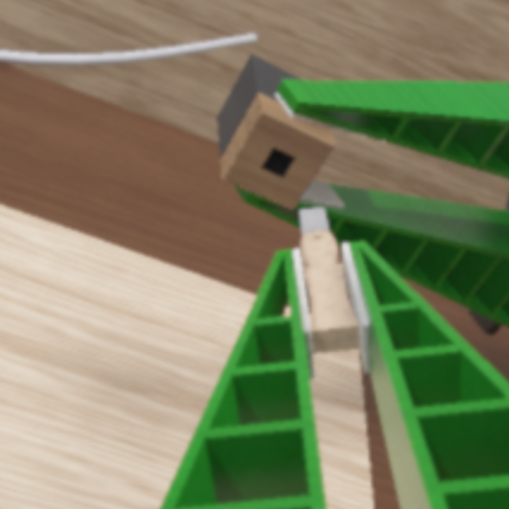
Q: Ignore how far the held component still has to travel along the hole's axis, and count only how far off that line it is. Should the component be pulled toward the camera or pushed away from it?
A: pulled
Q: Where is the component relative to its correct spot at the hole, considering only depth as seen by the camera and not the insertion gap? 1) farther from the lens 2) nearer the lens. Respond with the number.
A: 1
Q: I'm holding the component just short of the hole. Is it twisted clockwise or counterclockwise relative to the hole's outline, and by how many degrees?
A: Counterclockwise, 35 degrees.
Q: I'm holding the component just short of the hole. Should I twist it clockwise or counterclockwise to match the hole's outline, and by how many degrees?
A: Clockwise, 35 degrees.
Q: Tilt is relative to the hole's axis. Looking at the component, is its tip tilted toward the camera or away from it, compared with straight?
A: away
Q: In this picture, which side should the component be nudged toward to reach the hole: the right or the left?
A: It should be nudged toward the left.
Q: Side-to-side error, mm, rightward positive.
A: 4.8 mm
